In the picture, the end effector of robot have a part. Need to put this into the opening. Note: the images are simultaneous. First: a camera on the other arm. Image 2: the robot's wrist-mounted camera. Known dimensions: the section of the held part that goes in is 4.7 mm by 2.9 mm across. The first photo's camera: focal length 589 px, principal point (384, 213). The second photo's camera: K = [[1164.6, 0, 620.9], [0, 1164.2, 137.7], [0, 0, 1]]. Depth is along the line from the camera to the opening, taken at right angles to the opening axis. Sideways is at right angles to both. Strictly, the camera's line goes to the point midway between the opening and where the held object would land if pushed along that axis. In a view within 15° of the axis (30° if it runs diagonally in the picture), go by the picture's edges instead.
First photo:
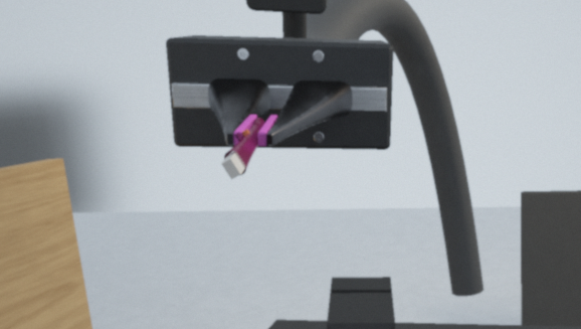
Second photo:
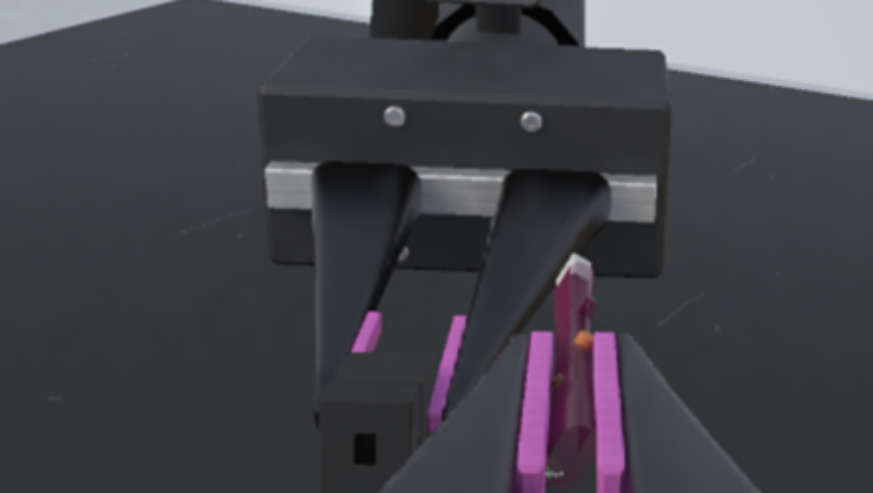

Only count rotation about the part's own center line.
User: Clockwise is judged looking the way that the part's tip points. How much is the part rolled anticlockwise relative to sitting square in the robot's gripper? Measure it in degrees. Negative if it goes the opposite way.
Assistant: -30
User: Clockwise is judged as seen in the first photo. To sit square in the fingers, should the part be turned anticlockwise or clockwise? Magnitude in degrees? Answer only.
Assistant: Clockwise, 30°
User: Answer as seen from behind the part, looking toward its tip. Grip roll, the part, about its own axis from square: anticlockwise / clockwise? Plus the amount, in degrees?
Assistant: Clockwise, 30°
